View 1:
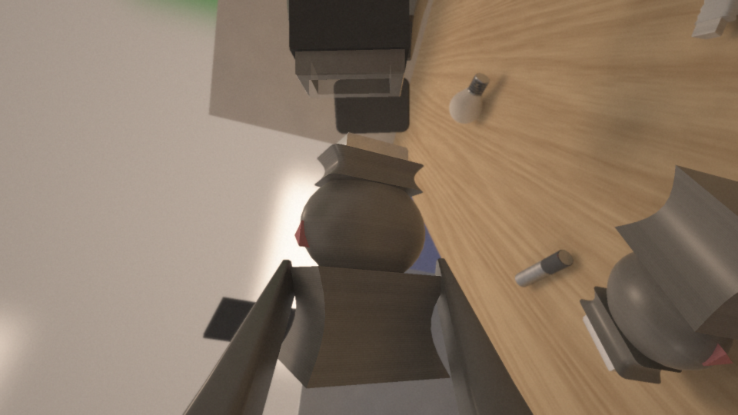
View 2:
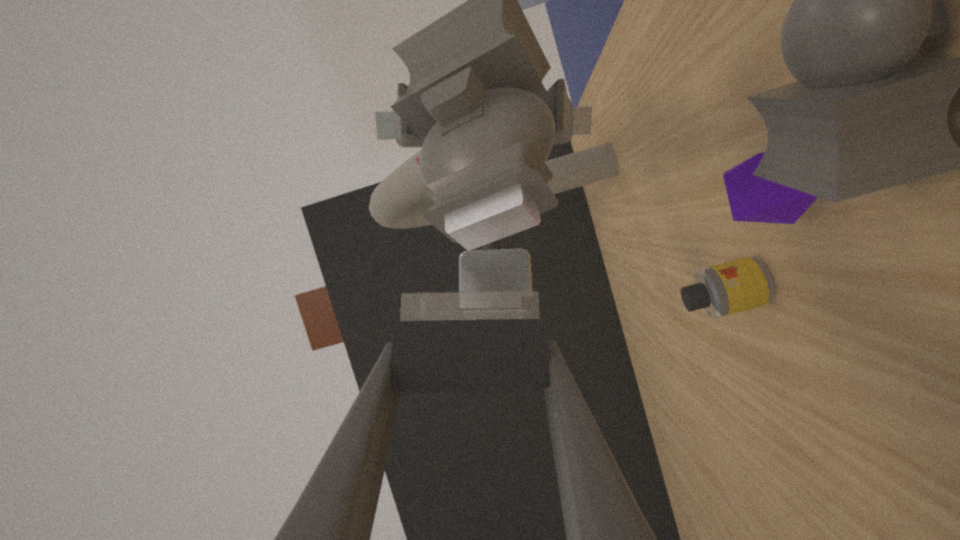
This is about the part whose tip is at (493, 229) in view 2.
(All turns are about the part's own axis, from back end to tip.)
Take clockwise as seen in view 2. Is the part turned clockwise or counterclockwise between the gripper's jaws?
Counterclockwise
